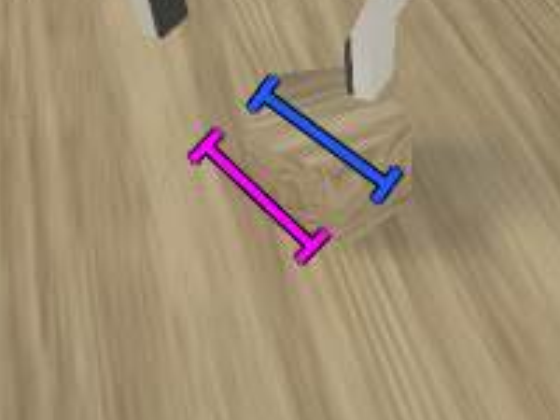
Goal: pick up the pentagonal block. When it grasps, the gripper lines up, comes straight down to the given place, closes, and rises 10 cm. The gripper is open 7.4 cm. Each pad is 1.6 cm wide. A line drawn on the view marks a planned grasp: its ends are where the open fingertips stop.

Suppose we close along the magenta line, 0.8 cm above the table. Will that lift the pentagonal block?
No.
